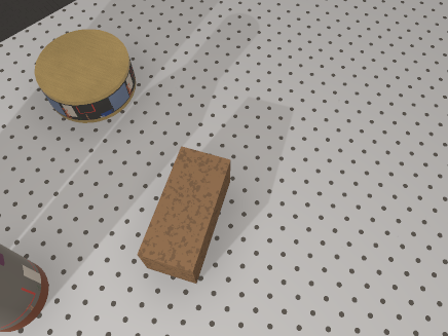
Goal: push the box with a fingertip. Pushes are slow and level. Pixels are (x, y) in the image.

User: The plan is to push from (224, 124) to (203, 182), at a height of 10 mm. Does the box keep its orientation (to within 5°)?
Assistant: Yes.
